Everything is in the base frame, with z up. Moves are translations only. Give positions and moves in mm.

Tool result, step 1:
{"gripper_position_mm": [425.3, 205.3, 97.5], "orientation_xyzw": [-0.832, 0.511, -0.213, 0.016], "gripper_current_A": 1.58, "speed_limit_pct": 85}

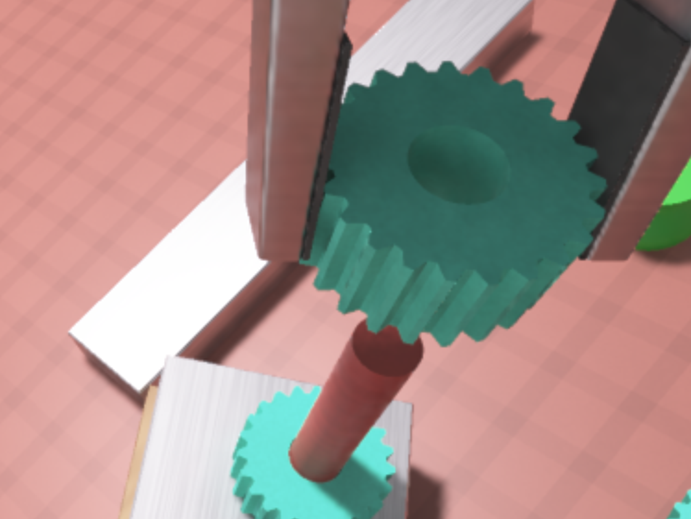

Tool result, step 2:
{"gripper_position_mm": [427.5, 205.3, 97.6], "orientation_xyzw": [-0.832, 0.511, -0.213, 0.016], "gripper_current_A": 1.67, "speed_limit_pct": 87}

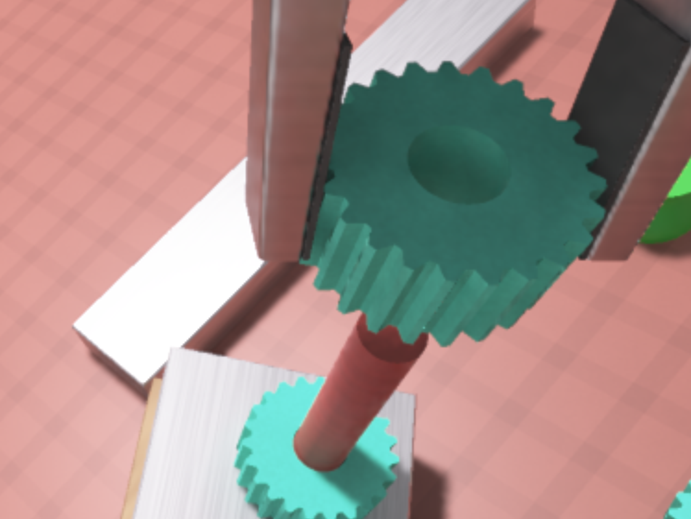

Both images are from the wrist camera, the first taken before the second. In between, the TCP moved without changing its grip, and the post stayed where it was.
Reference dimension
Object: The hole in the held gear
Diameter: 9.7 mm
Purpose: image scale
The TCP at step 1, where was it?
[425.3, 205.3, 97.5]
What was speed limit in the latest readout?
87%
